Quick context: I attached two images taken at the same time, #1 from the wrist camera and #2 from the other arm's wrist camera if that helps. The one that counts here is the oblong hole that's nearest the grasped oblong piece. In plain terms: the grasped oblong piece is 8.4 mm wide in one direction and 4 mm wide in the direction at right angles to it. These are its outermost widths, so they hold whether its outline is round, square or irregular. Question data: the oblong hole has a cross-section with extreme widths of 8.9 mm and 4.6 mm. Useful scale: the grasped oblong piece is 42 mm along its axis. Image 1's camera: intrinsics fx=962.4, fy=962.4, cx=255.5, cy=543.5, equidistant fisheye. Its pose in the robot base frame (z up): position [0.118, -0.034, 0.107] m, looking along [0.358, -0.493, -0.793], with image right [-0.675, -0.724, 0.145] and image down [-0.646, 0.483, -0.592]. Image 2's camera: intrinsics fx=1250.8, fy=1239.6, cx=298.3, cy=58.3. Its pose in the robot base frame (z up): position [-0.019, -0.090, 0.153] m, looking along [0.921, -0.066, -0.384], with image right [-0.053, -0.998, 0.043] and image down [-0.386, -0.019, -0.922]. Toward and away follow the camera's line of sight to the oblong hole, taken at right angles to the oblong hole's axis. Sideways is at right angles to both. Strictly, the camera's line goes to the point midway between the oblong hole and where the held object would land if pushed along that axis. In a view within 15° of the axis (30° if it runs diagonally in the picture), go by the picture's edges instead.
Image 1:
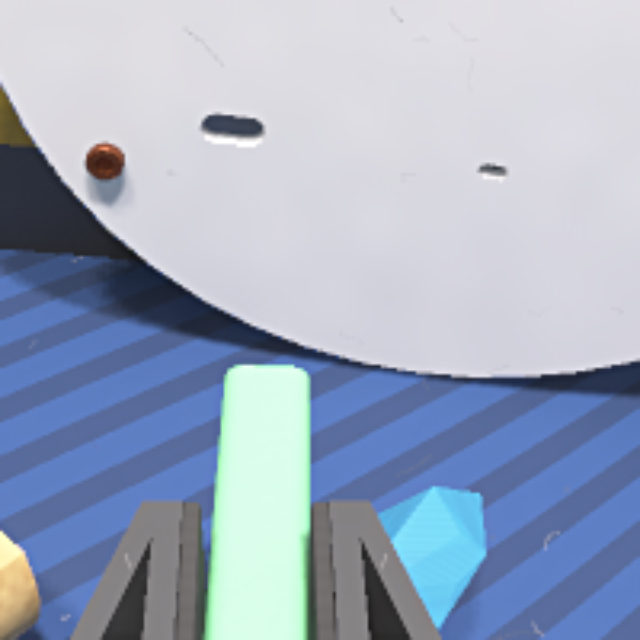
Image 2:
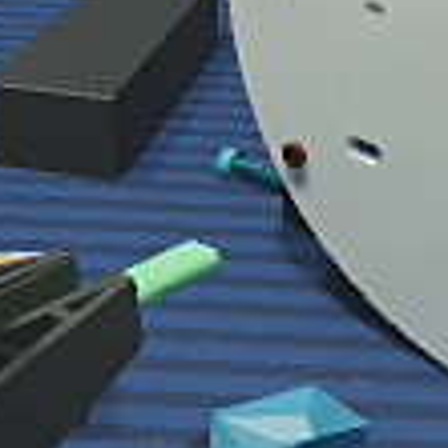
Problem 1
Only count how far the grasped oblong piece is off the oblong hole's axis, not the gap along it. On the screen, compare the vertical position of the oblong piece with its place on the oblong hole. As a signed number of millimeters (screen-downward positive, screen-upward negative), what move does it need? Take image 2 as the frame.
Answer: -3.2 mm
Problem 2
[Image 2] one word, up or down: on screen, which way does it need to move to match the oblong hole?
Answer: up
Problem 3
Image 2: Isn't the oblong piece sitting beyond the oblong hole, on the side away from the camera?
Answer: No
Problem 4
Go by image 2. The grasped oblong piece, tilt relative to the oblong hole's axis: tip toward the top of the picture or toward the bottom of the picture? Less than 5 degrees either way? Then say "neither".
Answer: neither
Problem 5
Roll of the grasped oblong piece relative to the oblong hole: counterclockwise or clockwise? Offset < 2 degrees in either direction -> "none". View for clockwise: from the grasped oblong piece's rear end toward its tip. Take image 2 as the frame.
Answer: counterclockwise
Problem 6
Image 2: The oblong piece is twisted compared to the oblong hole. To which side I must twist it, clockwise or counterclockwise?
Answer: Clockwise
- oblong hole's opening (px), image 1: [232, 130]
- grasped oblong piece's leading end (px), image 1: [267, 381]
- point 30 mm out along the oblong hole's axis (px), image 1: [225, 255]
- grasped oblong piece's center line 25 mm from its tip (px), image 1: [258, 588]
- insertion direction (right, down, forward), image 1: [0.01, -0.80, 0.60]
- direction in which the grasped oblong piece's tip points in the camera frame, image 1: [0.04, -0.79, 0.61]
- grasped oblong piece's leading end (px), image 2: [202, 255]
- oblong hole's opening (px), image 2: [363, 150]
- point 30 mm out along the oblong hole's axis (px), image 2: [261, 203]
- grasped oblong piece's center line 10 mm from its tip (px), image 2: [157, 277]
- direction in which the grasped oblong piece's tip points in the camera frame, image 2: [0.67, -0.24, 0.70]
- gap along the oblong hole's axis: 50.1 mm
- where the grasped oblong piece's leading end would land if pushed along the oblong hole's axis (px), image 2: [383, 158]
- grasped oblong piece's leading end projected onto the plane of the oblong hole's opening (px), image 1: [267, 134]
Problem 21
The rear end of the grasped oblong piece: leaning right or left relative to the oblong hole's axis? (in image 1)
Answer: left
